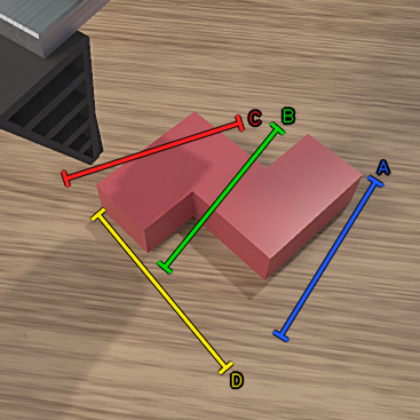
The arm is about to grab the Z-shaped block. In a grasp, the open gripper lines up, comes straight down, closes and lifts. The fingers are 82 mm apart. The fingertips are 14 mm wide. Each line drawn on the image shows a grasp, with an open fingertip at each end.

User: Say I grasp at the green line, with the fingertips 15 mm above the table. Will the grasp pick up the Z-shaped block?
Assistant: Yes
